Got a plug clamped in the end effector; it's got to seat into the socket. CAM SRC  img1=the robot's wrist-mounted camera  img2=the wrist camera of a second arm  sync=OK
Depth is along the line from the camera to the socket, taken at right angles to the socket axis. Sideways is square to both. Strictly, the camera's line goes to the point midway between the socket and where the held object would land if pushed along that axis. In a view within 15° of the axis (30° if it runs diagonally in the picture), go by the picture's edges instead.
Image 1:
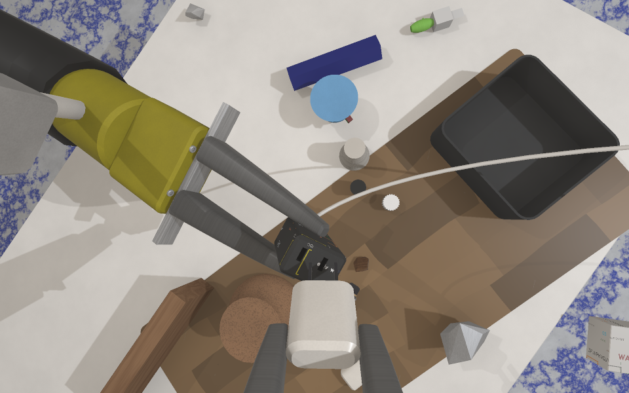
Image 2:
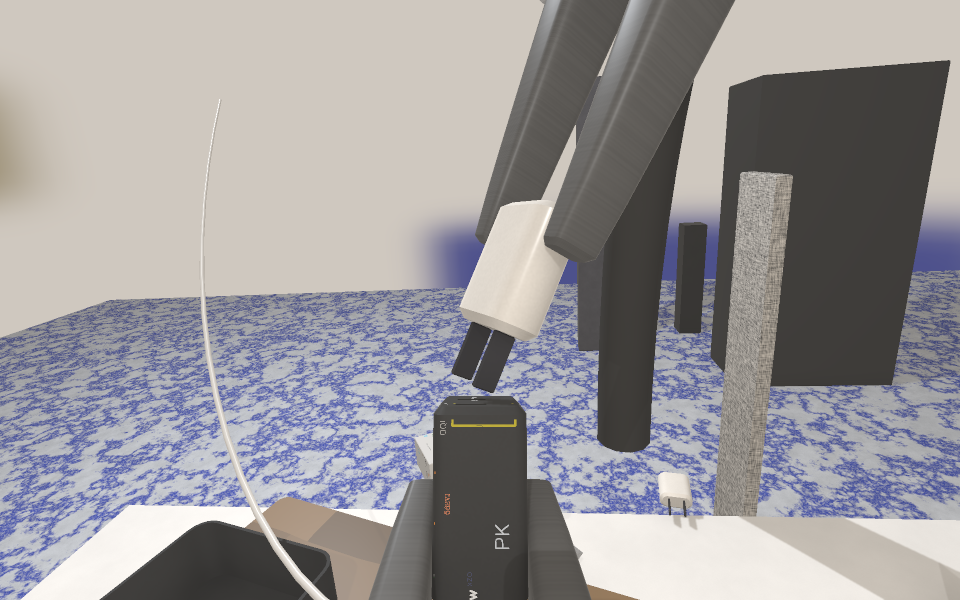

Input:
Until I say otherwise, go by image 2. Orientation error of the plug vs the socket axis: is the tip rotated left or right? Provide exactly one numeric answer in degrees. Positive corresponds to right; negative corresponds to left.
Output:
-22.2
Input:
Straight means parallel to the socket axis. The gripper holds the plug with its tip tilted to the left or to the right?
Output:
The tip is tilted to the left.
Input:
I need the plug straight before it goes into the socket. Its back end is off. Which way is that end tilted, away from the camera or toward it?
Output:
Toward the camera.
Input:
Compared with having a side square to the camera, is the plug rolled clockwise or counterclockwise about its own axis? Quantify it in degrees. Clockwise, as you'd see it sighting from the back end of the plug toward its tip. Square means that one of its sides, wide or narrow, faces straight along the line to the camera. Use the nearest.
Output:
Counterclockwise, 31.5°
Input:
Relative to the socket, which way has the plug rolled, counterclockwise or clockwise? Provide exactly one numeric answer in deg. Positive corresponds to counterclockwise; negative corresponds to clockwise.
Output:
30.8
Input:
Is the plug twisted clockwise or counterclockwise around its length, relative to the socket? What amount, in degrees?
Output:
Counterclockwise, 30.8°
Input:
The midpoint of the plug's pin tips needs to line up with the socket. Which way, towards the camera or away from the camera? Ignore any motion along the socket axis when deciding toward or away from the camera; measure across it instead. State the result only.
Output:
Towards
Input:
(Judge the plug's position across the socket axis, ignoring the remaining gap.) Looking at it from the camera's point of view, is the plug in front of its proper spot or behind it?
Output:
behind
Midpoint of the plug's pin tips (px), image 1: [323, 266]
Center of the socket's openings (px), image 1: [312, 259]
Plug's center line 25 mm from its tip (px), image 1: [323, 304]
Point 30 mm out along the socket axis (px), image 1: [325, 284]
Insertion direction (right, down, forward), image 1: [-0.19, -0.17, 0.97]
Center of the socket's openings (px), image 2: [471, 401]
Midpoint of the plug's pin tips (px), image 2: [471, 383]
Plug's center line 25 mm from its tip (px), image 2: [506, 297]
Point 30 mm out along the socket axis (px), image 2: [471, 286]
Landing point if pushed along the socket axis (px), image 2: [471, 399]
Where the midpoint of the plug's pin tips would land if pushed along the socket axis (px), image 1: [321, 263]
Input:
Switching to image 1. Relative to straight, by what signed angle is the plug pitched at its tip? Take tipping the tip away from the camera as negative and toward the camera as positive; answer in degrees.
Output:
+12.0°
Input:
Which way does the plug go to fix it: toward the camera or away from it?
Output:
Toward the camera, 4.3 mm.
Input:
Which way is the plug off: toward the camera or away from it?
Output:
Away from the camera, 4.3 mm.
